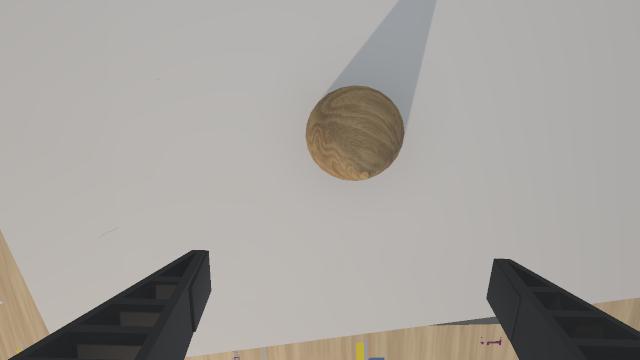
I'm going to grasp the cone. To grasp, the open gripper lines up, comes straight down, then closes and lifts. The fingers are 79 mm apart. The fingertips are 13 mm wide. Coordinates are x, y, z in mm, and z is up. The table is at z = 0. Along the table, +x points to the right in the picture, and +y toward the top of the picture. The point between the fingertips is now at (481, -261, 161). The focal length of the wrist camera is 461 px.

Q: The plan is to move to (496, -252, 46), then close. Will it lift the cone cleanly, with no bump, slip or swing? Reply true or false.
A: false

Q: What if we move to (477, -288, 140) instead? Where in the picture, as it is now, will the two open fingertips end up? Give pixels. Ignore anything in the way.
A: (219, 301) and (446, 308)
